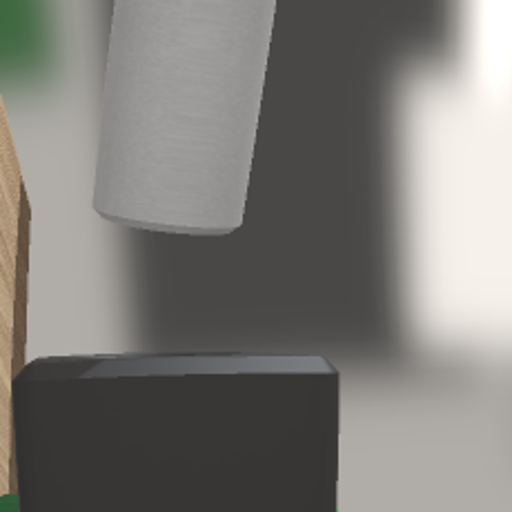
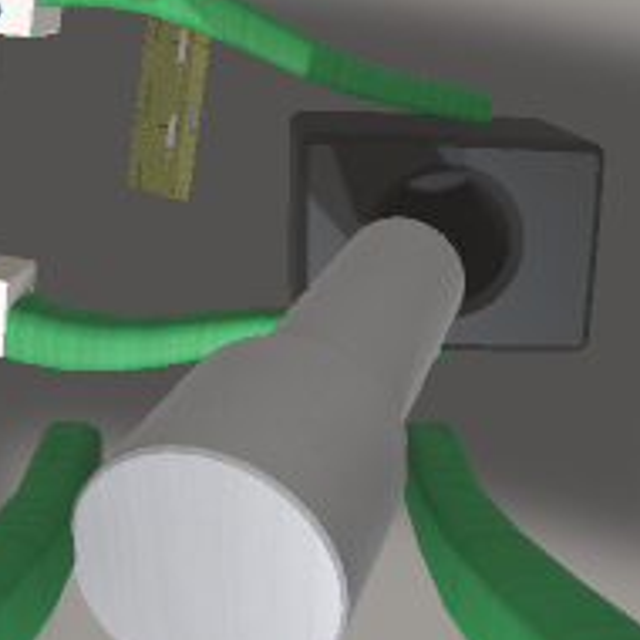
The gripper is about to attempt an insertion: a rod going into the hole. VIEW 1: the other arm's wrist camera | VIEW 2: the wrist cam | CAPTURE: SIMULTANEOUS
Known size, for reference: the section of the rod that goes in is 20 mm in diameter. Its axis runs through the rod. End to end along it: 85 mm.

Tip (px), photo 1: (166, 221)
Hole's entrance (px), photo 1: (147, 355)
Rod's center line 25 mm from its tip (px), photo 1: (190, 39)
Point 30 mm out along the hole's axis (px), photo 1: (142, 158)
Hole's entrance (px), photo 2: (446, 242)
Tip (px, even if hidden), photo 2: (403, 276)
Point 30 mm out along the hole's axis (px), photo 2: (481, 286)
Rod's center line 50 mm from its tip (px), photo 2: (312, 413)
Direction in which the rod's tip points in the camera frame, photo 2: [0.33, -0.48, 0.81]
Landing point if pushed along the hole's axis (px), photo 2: (388, 250)
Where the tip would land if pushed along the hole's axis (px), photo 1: (169, 355)

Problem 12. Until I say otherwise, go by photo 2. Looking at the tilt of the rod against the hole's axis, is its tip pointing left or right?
Right

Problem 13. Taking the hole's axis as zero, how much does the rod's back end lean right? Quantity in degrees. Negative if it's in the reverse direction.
-19.6

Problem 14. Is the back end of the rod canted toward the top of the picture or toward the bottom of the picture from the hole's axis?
Down

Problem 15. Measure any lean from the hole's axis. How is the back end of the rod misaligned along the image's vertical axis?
Tilted down

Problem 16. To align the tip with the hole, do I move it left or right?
Right

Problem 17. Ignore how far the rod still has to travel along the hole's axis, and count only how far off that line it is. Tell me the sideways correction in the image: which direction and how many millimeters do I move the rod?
Right, 10.1 mm

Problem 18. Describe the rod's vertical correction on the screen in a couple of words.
Move it up

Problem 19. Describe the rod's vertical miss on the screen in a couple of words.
Too far down

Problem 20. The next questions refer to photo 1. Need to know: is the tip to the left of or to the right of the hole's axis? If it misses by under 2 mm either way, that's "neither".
Right
